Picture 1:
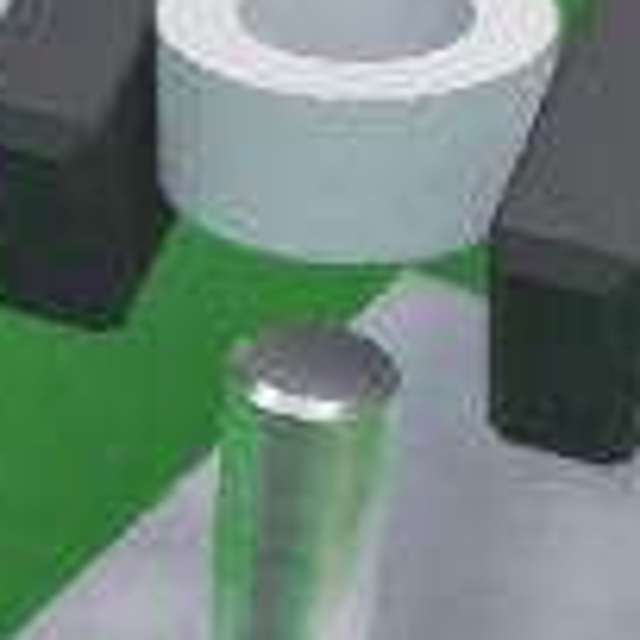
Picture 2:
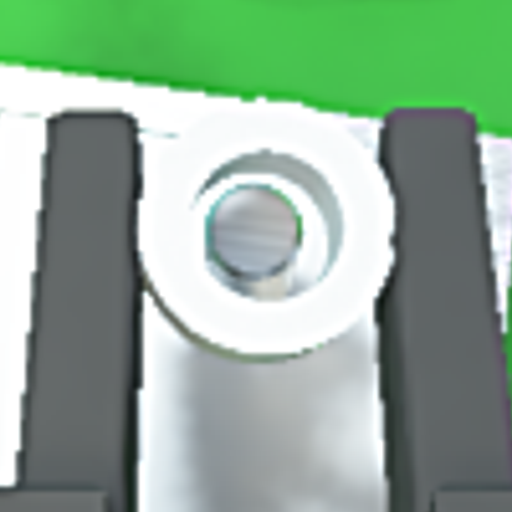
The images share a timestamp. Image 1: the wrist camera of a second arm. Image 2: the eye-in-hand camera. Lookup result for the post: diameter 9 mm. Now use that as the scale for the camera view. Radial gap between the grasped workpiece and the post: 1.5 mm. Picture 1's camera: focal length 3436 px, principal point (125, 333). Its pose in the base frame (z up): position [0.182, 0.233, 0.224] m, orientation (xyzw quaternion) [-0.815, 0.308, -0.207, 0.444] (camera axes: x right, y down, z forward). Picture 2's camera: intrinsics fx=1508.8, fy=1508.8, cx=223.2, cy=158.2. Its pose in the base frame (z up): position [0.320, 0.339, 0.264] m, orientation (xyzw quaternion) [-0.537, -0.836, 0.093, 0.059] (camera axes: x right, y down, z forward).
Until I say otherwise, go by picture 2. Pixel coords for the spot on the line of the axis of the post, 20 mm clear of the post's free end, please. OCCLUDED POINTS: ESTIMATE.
(258, 184)
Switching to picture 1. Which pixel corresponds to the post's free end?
(316, 360)
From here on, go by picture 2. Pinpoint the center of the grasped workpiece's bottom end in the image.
(255, 244)
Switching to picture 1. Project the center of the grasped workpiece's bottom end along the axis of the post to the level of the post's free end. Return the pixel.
(334, 334)
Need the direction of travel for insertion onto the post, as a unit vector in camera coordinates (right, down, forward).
[-0.06, 0.85, 0.52]
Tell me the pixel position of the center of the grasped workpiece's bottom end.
(352, 174)
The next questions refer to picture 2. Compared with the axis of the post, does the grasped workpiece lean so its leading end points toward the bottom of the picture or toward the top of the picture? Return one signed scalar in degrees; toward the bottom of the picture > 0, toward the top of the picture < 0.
0
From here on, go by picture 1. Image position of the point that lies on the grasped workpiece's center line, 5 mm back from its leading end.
(354, 85)
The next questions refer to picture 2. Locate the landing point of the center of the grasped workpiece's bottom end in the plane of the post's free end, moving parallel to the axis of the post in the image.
(253, 261)
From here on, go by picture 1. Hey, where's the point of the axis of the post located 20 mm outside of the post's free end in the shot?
(354, 12)
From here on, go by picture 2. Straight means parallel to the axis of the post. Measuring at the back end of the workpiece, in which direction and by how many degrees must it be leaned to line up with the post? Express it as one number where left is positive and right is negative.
+5°
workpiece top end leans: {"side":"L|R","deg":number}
{"side":"R","deg":5}
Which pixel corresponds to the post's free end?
(253, 229)
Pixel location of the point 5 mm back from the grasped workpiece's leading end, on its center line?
(262, 233)
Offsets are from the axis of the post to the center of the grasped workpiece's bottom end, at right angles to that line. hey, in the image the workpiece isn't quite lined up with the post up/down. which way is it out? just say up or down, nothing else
down
